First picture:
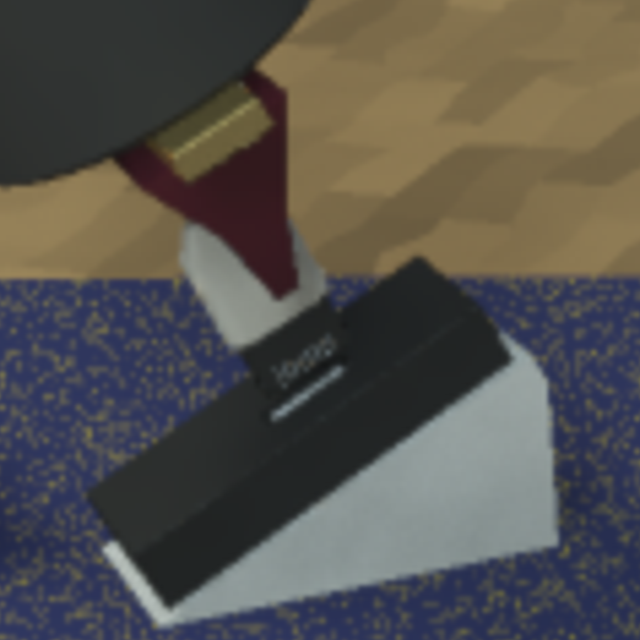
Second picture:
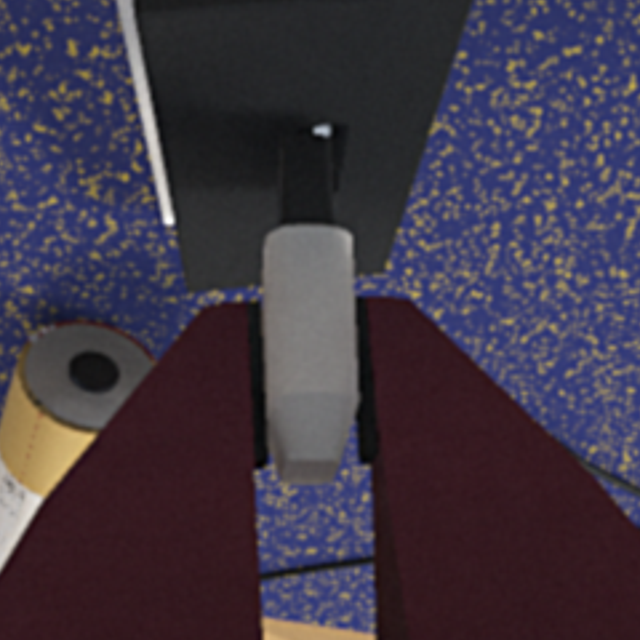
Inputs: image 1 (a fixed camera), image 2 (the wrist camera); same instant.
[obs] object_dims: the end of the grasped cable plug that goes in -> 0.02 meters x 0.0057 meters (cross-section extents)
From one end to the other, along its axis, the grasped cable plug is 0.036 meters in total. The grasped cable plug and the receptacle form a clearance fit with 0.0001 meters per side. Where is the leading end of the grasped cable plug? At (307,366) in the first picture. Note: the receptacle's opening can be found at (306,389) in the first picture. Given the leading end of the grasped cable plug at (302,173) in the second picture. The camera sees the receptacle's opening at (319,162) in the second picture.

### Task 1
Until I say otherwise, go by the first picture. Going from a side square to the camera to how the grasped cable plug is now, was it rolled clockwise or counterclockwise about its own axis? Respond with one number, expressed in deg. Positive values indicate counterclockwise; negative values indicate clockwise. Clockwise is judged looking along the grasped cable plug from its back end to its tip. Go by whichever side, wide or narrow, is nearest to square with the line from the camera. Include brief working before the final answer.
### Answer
Across its tip, its midline runs from (263,394) to (350,337)
Square to the camera, that would run from (262,393) to (352,339)
So it's rolled about 6° counterclockwise
Final answer: +6
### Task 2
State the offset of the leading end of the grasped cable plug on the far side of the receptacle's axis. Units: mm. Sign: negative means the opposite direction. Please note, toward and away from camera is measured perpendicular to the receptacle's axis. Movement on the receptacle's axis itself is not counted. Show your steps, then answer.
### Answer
The first picture: tip at (307,366), receptacle at (306,389)
The second picture: tip at (302,173), receptacle at (319,162)
Let g be the gap along the axis, d the offset away from the first picture's camera, and s the offset to the right in the first picture
s ≈ 2.5 mm
In the first picture it looks 3.5 mm out along the axis: 0.89 g + 0.46 d = 3.5
In the second picture it looks -2.2 mm across the axis (right is positive): -0.98 d + 0.22 s = -2.2
Solving: g = 2.5 mm, d = 2.8 mm
Final answer: +2.8
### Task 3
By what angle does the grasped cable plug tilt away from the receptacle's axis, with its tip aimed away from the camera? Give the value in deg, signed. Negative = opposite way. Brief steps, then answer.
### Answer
If it were straight, the grasped cable plug would be seen about 63° from end-on
It's seen about 69° from end-on
Its back end leans 69 - 63 = 6° farther from the camera, so its tip points closer to the camera
Final answer: -6
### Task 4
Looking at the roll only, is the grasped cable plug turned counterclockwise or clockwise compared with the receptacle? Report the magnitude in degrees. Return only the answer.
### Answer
1° clockwise
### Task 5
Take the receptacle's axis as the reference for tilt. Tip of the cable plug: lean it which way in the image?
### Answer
Right
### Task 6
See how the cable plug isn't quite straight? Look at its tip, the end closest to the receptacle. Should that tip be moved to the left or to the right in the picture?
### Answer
Right
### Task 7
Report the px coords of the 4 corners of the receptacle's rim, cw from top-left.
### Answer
(257,414), (343,353), (354,363), (268,425)
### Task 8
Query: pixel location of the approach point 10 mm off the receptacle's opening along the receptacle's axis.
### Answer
(280,348)
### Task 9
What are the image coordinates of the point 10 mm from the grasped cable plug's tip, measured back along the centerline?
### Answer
(282,322)
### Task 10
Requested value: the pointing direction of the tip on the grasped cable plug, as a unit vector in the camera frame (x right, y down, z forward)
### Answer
[0.49, 0.86, 0.16]
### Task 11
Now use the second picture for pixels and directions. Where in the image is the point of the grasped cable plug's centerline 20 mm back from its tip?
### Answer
(306,331)
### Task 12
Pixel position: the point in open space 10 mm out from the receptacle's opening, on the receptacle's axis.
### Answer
(329,238)
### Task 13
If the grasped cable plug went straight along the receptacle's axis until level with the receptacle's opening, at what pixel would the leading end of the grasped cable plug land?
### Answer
(300,154)
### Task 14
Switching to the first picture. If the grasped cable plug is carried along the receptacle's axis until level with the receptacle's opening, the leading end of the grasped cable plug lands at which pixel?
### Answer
(313,376)
